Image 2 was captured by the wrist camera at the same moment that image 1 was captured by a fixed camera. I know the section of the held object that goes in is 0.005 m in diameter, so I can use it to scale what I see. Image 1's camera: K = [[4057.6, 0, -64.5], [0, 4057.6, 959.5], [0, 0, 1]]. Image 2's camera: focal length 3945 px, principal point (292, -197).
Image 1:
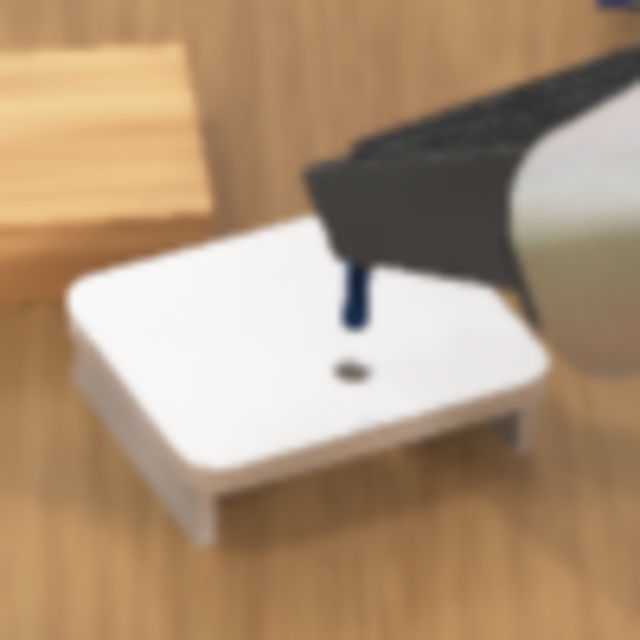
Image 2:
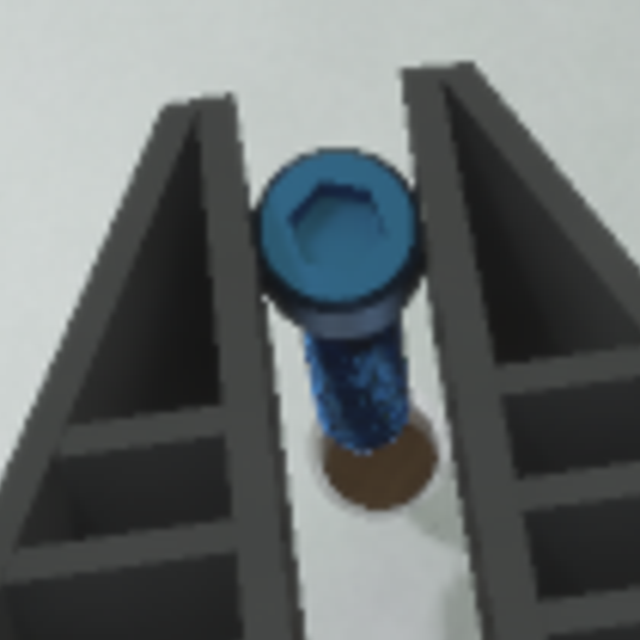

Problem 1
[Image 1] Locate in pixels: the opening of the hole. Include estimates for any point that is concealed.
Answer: (353, 370)
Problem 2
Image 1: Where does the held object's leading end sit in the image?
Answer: (354, 324)
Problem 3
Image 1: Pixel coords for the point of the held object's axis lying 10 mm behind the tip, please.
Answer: (358, 272)
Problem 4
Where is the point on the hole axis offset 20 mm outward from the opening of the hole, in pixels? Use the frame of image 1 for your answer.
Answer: (359, 267)
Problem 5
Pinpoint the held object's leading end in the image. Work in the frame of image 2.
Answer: (363, 406)
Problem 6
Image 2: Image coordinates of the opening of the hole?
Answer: (378, 448)
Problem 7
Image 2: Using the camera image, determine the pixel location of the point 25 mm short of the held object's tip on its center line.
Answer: (341, 258)
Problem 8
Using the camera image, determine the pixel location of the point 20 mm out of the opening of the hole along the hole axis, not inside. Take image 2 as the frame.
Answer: (365, 340)
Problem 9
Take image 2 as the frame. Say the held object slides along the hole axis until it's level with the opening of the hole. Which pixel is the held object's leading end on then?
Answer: (370, 454)
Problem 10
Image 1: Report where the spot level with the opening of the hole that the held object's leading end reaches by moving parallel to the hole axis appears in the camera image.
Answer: (351, 372)
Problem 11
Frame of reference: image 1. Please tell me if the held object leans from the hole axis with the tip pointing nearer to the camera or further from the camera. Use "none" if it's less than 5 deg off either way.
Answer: none
